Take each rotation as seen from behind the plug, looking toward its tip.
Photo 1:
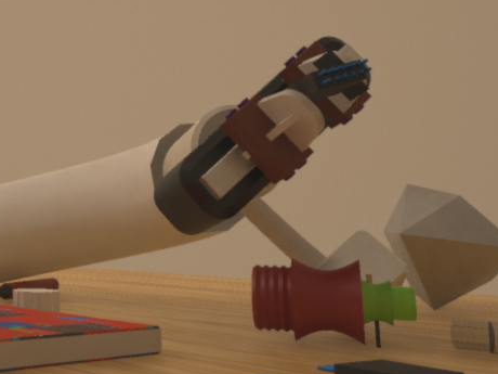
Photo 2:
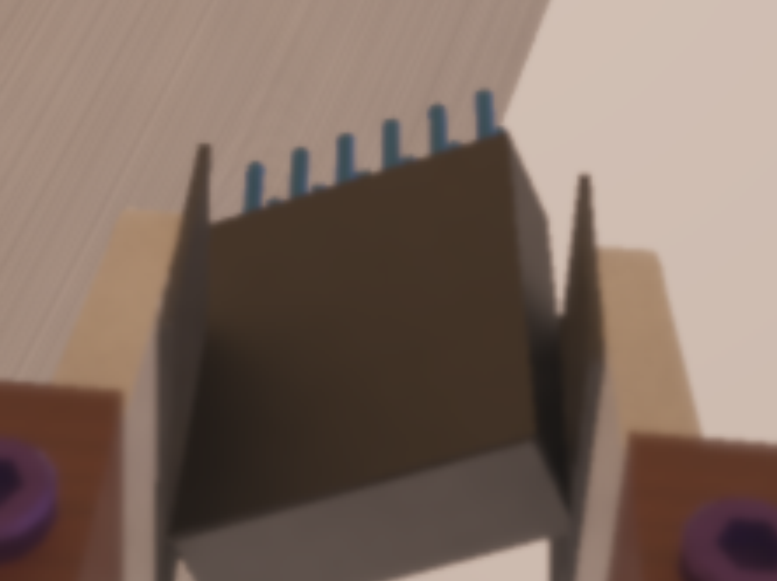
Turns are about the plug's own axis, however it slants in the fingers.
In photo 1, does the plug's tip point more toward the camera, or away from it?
toward
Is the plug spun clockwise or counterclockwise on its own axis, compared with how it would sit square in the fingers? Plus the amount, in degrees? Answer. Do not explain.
counterclockwise, 25°
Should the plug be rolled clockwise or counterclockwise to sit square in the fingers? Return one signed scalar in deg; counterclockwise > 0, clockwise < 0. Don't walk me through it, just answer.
-25
